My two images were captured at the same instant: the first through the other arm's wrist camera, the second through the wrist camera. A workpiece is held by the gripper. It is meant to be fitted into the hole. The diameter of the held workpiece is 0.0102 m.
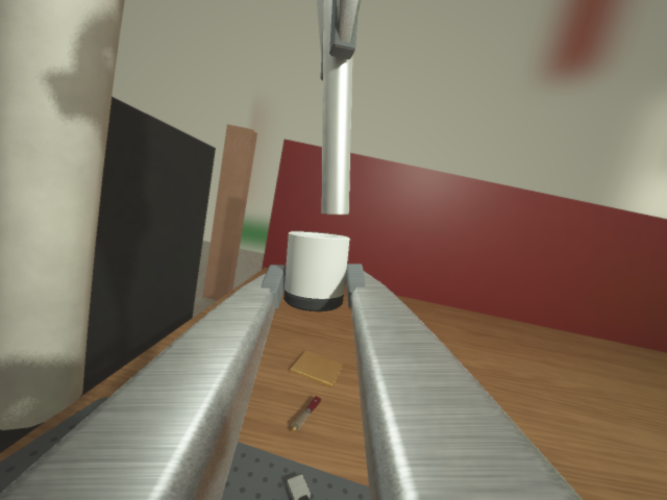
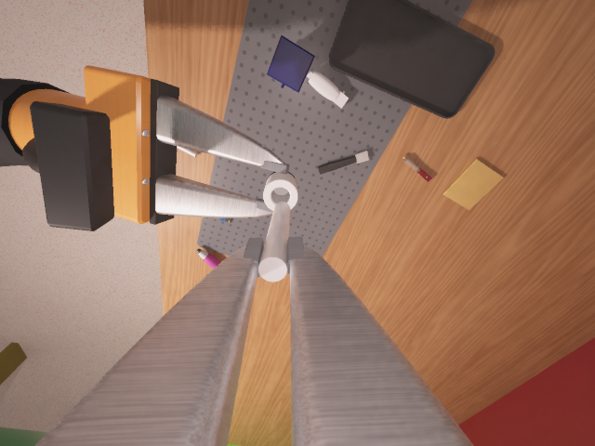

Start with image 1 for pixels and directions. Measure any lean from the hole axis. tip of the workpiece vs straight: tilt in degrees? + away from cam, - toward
+2°

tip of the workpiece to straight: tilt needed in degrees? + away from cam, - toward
-2°

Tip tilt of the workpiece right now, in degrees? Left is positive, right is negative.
-5°

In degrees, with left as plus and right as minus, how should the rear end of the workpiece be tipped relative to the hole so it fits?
-5°

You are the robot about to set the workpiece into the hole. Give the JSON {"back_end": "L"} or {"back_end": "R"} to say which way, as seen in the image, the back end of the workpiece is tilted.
{"back_end": "L"}

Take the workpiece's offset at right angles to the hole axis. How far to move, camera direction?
2 mm toward the camera.

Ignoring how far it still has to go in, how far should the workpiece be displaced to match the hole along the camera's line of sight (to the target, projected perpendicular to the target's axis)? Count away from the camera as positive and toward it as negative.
-2 mm

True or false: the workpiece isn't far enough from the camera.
False

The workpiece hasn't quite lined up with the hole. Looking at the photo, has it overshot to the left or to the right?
It has overshot to the right.
